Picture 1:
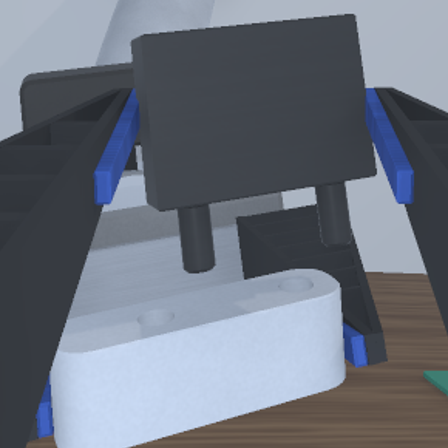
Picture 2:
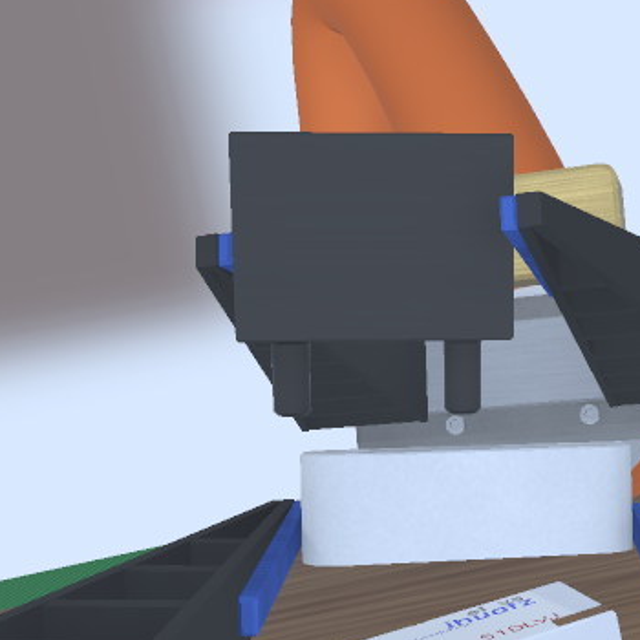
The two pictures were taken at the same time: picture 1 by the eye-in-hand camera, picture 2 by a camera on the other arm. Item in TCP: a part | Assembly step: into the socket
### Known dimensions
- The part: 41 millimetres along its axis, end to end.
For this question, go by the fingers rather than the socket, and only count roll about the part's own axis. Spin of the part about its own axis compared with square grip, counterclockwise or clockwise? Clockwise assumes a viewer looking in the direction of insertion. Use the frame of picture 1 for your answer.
counterclockwise
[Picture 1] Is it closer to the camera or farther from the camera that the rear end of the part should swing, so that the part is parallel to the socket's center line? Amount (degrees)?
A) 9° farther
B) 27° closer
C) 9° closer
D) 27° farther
C
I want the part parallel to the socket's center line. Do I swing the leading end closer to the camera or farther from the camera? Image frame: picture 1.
farther
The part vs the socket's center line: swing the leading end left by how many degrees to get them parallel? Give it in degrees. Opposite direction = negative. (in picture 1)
3
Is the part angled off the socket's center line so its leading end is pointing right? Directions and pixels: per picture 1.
yes
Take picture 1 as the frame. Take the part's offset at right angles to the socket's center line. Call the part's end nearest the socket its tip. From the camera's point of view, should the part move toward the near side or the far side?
Toward the near side.
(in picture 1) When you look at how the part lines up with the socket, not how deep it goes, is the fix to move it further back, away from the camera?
No
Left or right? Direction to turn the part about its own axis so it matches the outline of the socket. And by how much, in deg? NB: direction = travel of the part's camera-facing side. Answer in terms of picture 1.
5° right
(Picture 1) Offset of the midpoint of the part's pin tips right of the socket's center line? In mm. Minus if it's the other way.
7.8
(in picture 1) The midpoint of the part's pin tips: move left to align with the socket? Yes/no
yes
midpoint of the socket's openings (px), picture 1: [228, 301]
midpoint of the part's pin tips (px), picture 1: [270, 256]
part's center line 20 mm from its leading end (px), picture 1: [256, 141]
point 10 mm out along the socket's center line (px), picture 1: [224, 243]
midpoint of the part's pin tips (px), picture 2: [378, 413]
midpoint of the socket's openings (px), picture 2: [435, 448]
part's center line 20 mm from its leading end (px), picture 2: [376, 280]
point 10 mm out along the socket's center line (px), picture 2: [433, 383]
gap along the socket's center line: 5.7 mm
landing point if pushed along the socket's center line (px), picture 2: [379, 450]
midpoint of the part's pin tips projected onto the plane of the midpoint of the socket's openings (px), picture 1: [272, 288]
